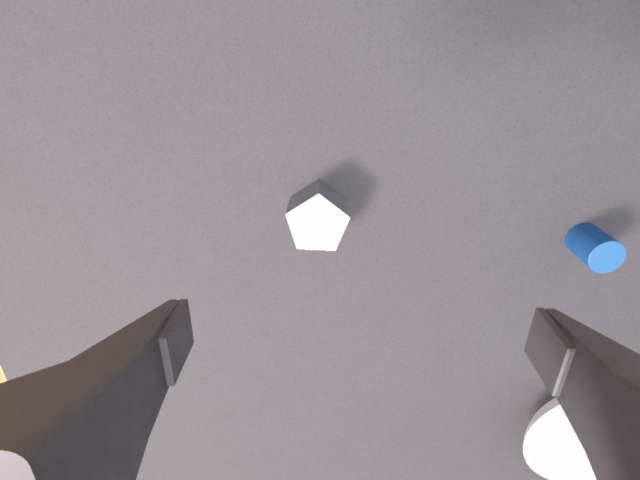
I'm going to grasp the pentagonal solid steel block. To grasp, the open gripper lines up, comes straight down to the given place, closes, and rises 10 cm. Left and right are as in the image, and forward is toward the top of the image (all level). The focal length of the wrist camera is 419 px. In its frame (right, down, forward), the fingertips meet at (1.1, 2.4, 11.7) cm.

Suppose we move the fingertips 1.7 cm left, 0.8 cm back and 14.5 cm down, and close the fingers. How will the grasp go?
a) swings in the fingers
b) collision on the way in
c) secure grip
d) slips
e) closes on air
d
